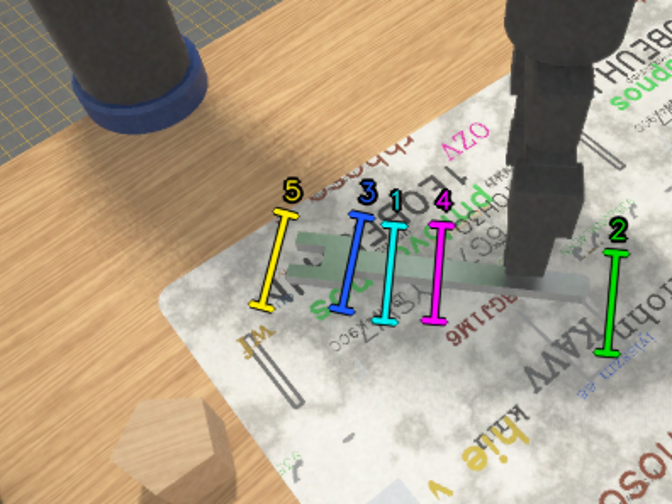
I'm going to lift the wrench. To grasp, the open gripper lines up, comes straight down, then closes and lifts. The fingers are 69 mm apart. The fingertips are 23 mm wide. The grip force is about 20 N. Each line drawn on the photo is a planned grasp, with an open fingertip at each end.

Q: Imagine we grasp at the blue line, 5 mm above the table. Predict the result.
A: It's held firmly, and lifts cleanly.
